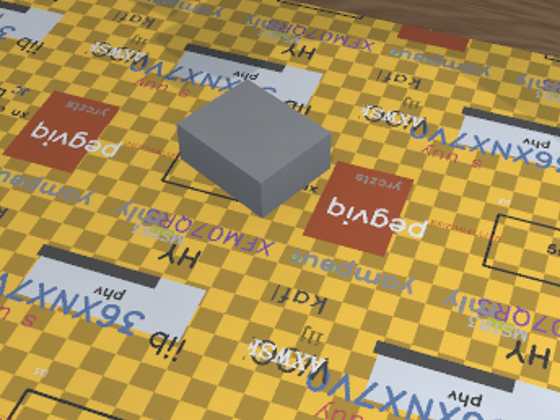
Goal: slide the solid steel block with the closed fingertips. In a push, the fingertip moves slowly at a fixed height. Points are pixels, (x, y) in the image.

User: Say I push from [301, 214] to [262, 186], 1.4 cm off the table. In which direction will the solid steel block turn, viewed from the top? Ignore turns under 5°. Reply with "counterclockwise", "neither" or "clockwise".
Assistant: clockwise
